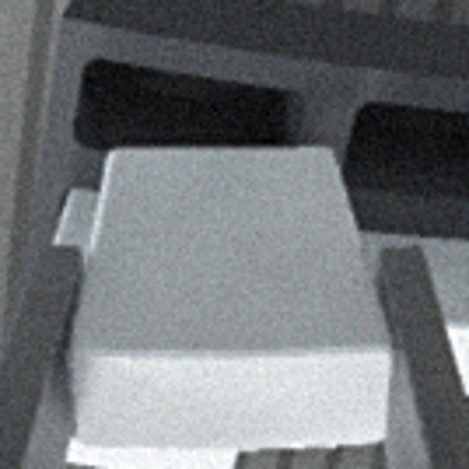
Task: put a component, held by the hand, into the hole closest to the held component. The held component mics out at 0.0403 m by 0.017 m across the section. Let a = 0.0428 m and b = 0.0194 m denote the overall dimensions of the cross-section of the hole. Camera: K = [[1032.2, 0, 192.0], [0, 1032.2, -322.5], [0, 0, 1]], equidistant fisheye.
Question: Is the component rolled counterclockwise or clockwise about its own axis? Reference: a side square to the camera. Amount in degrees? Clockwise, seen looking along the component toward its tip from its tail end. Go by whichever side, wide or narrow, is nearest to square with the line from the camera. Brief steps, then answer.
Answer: Across its tip, its midline runs from (113, 188) to (328, 186)
Square to the camera, that would run from (113, 192) to (328, 181)
So it's rolled about 3° clockwise
Answer: 3° clockwise
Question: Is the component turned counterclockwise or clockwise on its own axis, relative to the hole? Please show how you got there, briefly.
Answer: Across its tip, its midline runs from (113, 188) to (328, 186)
Matched to the hole, that would run from (114, 172) to (326, 202)
So it's rolled about 10° counterclockwise
Answer: Counterclockwise
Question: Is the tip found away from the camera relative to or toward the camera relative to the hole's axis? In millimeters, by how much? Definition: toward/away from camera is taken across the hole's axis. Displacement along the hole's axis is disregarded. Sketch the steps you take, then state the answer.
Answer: Tip at (220, 189), hole at (188, 120)
Gap along the axis ≈ 12.9 mm
Pushed straight in, it lands at (221, 158)
Its miss has a component of 35.8 px away from the camera
Scale that way ≈ 4.59 px/mm
Offset = 35.8 / 4.59 = 7.8 mm
Answer: 7.8 mm away
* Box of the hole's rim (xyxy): [70, 54, 308, 181]
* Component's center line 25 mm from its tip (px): (224, 256)
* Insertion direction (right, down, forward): [0.04, 0.00, 1.00]
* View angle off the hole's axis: 24°
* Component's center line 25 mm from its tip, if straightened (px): (219, 259)
